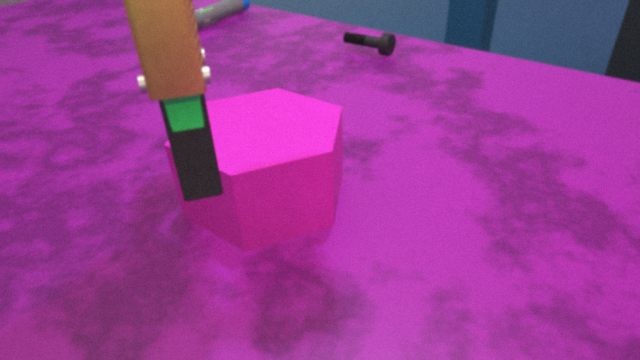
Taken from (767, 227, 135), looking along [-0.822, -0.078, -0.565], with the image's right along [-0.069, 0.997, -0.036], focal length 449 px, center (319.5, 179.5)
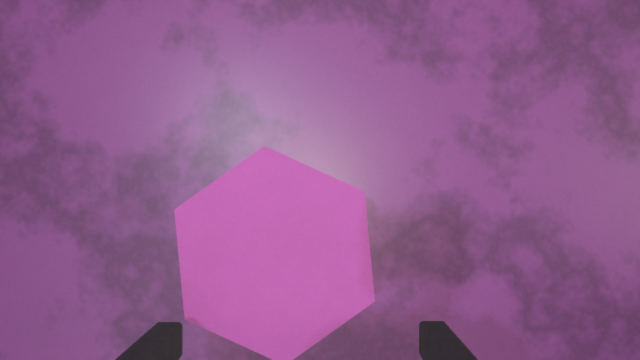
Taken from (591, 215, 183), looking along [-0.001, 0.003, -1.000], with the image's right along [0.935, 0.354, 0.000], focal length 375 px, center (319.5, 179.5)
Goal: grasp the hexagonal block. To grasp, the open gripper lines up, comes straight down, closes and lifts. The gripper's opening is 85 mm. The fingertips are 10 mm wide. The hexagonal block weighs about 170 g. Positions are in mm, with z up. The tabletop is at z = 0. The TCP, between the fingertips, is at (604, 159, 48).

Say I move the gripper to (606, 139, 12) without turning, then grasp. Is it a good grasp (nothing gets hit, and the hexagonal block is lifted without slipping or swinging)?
No
